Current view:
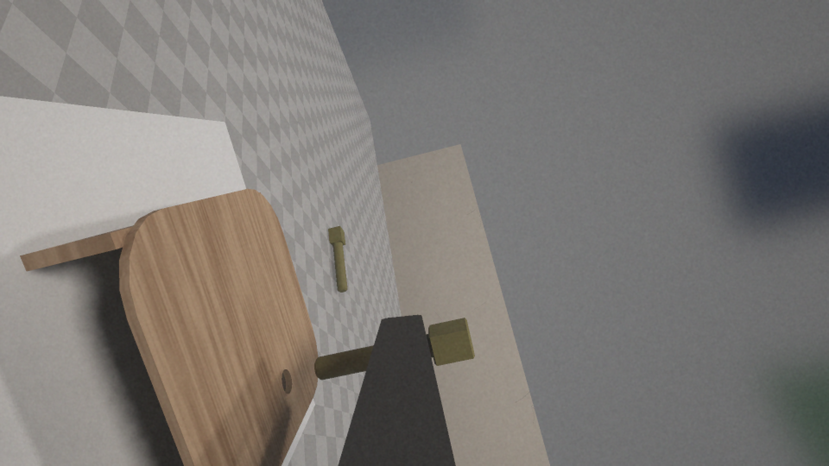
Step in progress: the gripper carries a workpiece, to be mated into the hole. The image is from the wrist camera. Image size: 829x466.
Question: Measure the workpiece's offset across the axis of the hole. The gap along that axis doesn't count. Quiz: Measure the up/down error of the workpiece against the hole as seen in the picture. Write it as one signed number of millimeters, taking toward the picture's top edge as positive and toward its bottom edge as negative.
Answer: +1.6 mm
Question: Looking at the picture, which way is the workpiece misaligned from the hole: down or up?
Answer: Up
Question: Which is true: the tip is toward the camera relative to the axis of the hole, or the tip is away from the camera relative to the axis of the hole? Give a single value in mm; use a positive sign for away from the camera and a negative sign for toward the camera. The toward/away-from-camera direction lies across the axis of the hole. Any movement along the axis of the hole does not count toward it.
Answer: 1.9
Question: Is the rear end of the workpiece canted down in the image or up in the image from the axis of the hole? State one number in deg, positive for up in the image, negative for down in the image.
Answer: 0
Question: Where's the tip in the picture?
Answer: (317, 369)
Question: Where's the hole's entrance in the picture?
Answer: (287, 381)
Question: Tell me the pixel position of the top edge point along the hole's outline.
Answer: (285, 369)
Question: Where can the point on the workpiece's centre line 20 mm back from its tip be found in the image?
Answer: (383, 355)
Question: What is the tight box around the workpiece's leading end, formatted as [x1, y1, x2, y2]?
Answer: [314, 360, 320, 377]
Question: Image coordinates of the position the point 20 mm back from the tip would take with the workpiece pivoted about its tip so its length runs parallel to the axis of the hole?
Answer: (383, 354)
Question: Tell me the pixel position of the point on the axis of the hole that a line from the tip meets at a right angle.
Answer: (315, 375)
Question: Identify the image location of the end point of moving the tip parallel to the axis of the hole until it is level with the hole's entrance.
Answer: (289, 375)
